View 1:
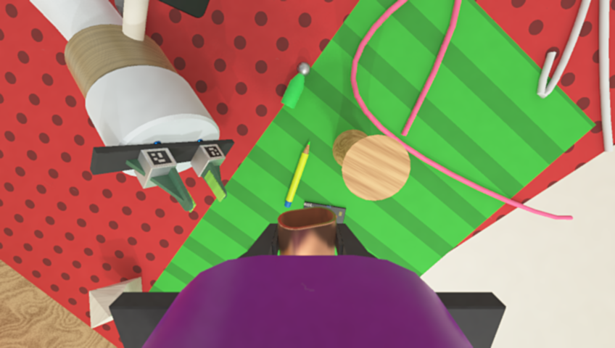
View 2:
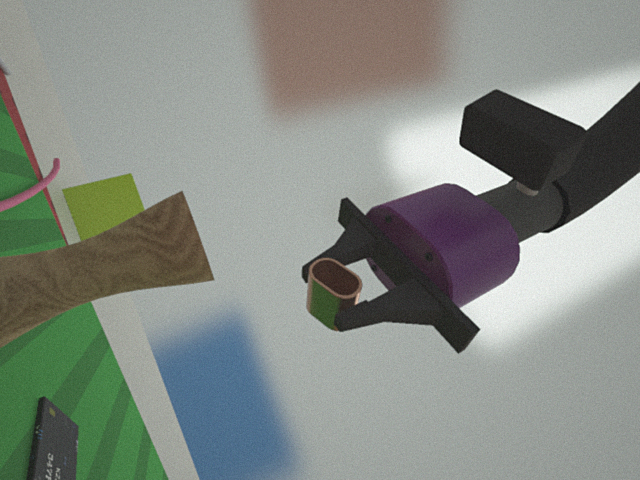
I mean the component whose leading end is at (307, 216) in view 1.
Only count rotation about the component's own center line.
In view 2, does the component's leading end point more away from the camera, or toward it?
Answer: toward

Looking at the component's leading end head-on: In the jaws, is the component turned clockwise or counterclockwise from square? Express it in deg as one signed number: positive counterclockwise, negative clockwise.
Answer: 19
